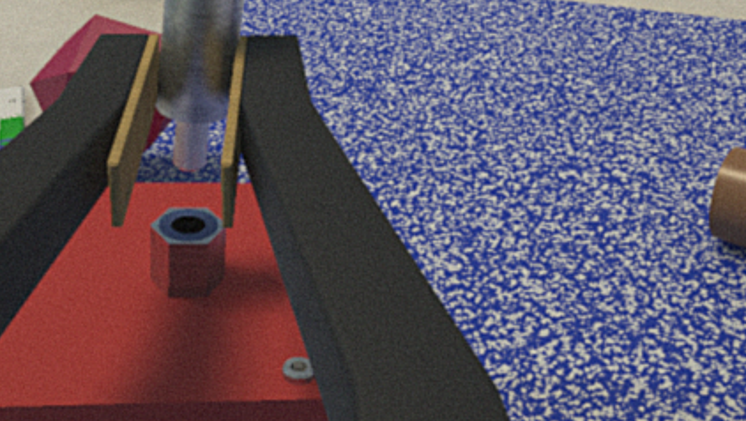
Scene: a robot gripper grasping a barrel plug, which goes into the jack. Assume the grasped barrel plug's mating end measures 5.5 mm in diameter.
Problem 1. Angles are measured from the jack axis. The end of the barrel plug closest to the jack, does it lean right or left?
It leans left.
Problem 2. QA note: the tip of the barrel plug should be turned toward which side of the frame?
Right
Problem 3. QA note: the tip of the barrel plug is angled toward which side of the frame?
Left
